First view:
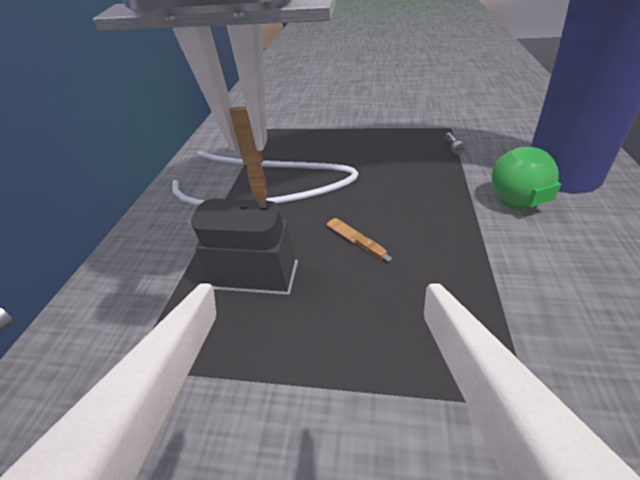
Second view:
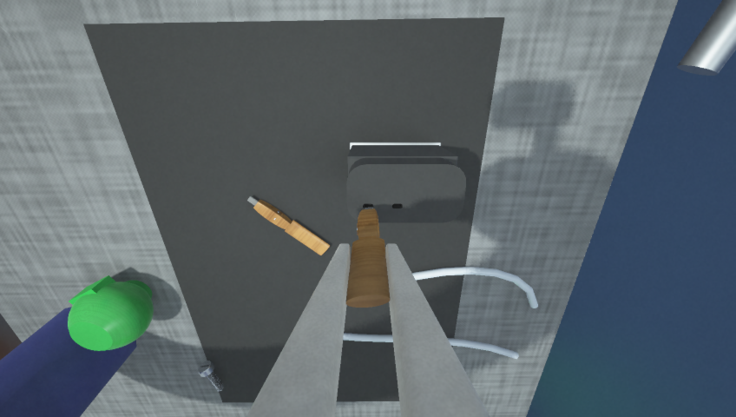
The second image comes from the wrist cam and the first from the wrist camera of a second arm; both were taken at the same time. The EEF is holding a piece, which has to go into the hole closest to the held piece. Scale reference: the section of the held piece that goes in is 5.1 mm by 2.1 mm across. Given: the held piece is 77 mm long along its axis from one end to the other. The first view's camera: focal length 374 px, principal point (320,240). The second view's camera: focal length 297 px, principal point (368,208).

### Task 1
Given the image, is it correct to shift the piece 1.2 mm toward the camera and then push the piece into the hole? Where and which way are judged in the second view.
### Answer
Not yet. Swing the piece's tail end 2° toward the camera, pivoting on its tip. Roll it 7° clockwise, as seen from its tail end. Then make that move, and push it straight in.
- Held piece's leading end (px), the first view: (263,206)
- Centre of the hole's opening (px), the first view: (264,208)
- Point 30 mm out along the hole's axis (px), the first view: (255,176)
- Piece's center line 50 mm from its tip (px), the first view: (249,147)
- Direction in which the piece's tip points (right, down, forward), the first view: [0.07, 0.70, 0.71]
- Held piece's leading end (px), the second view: (368,209)
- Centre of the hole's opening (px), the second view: (368,206)
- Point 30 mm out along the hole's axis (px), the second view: (368,227)
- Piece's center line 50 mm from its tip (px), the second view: (368,256)
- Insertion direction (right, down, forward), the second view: [0.00, -0.33, 0.94]
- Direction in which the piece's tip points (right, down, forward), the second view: [0.01, -0.37, 0.93]
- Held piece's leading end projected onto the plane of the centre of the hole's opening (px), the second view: (368,208)
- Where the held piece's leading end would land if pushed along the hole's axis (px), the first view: (263,207)
